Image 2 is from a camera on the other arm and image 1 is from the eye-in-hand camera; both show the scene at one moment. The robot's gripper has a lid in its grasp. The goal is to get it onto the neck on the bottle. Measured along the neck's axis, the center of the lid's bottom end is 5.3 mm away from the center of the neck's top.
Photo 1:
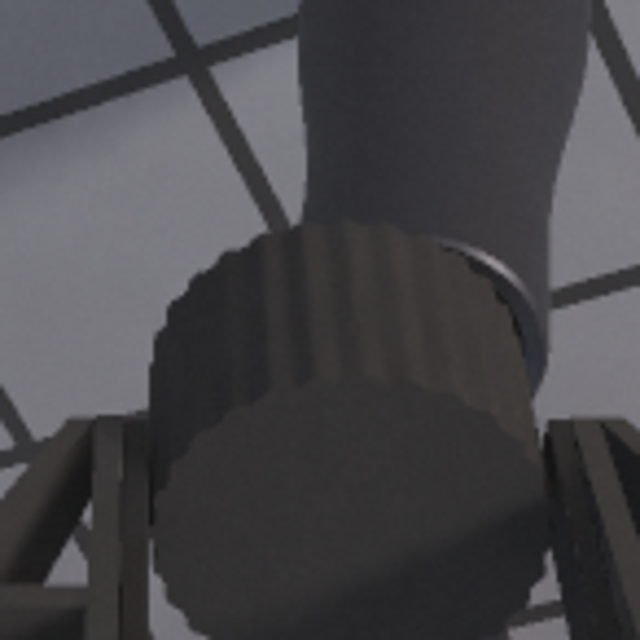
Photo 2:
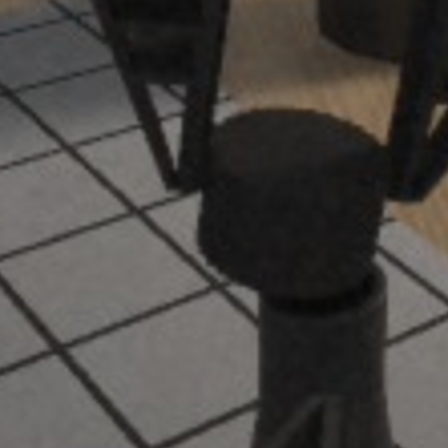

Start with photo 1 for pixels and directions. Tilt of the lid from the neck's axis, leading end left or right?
left
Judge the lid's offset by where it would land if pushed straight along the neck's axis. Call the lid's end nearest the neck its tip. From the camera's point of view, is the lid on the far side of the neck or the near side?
The near side
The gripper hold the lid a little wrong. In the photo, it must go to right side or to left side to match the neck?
Right side
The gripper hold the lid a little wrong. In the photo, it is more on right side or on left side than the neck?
Left side
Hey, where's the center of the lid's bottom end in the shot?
(334, 372)
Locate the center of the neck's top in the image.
(414, 347)
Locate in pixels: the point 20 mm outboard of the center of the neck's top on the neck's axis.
(395, 552)
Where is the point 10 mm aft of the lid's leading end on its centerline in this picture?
(345, 476)
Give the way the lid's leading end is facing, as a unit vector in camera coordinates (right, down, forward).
[0.00, -0.47, 0.88]
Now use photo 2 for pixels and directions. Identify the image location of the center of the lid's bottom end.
(285, 246)
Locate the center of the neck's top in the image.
(322, 280)
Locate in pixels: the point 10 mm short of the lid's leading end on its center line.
(295, 184)
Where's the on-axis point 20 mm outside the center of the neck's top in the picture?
(323, 156)
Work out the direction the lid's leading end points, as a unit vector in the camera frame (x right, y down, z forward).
[-0.18, 0.88, 0.43]
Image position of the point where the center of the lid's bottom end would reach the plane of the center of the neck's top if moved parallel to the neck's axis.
(285, 278)
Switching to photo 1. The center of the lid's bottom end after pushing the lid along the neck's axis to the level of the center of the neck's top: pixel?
(341, 323)
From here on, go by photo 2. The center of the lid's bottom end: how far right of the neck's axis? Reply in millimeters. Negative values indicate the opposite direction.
-5.2
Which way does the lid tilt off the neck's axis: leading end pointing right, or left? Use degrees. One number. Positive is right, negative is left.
-9
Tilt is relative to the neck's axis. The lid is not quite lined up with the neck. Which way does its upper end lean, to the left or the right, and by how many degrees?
To the right, 9°
